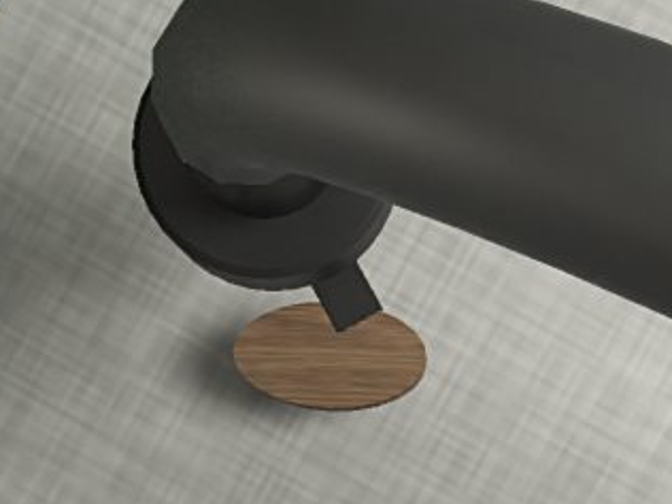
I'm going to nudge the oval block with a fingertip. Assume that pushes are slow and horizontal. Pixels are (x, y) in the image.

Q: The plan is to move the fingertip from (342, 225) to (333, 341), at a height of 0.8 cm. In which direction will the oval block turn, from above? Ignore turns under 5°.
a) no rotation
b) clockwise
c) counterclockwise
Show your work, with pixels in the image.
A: In the image, it goes mostly down.
The center of mass is at (331, 357).
The push's line passes through the center of mass.
Pushing down, through the center of mass, slides it with almost no turn.
Answer: a
